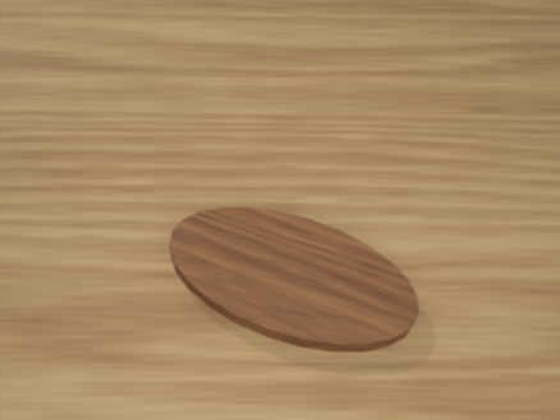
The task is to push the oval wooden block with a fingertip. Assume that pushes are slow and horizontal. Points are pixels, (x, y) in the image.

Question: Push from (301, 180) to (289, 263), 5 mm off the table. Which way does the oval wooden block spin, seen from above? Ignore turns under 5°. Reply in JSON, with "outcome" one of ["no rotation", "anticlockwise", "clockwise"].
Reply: {"outcome": "no rotation"}
